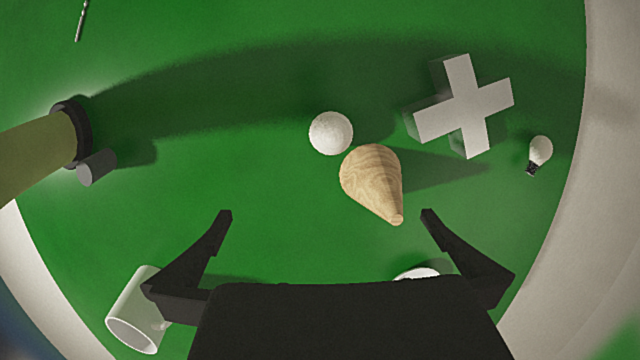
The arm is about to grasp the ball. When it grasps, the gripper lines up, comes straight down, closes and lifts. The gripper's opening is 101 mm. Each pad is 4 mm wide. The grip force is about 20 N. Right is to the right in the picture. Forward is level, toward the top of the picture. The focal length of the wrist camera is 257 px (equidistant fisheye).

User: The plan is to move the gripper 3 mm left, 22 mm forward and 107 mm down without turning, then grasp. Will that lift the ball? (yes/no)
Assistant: yes

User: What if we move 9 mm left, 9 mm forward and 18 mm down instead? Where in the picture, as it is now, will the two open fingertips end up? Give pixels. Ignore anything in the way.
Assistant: (223, 184) and (396, 184)

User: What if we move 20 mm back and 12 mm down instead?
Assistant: (242, 233) and (407, 232)

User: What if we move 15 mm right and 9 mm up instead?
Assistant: (256, 224) and (449, 220)

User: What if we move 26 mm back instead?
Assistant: (240, 253) and (411, 251)
